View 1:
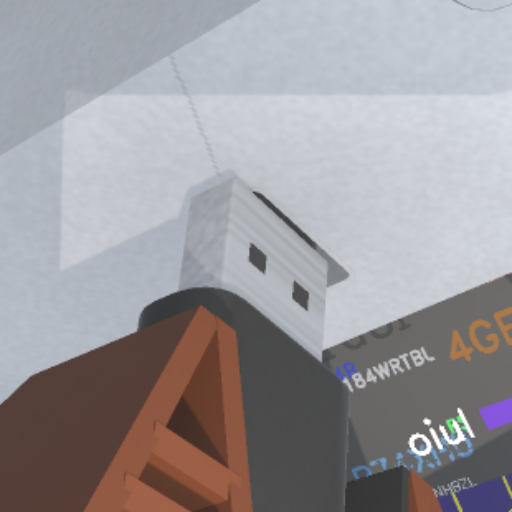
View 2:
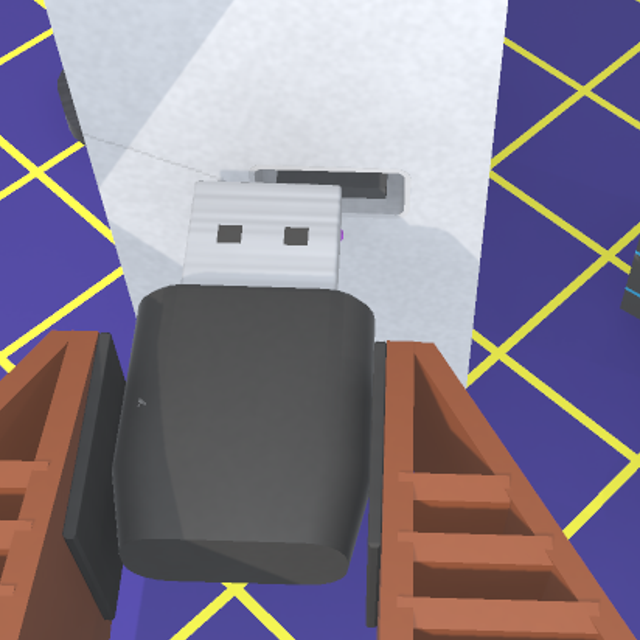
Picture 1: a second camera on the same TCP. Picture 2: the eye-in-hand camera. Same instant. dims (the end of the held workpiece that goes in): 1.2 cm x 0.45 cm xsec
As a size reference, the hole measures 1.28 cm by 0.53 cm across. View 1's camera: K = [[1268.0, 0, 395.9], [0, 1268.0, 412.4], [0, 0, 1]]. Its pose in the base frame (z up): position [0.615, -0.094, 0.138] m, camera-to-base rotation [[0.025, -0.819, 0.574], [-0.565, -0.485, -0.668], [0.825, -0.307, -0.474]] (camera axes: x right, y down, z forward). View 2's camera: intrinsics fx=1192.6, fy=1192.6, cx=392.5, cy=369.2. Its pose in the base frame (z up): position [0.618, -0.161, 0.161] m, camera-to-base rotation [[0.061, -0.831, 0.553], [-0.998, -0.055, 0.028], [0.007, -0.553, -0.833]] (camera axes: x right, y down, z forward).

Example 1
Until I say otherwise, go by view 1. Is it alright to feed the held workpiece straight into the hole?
No. Shift the held workpiece 2 mm right and 5 mm away from the camera. Then slide it straight in.

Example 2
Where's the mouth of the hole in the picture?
(281, 246)

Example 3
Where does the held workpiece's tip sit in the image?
(261, 229)

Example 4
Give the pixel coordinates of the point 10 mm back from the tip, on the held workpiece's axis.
(251, 333)

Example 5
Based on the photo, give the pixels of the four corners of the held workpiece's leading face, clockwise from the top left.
(189, 195), (235, 174), (329, 261), (285, 279)

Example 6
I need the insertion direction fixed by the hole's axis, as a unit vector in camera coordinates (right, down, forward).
[0.01, -0.83, 0.55]

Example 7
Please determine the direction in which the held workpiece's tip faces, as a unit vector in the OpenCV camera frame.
[0.02, -0.84, 0.54]

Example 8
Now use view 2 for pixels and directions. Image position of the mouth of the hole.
(330, 192)

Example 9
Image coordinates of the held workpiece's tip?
(269, 198)

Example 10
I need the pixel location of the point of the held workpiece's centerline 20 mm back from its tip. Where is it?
(249, 404)

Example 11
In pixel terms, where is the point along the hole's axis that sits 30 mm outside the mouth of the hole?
(304, 503)

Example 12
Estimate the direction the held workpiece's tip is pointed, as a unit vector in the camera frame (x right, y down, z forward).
[0.02, -0.84, 0.54]

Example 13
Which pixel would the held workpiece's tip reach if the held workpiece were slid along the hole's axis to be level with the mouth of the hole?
(272, 173)

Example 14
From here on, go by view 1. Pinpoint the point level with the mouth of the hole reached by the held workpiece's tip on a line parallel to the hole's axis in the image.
(264, 203)

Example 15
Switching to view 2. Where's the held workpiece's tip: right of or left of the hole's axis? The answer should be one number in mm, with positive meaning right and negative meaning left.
-5

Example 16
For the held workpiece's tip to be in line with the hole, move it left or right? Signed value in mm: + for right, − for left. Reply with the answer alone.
5

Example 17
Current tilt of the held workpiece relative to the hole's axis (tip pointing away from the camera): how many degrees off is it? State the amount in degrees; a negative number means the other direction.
-1
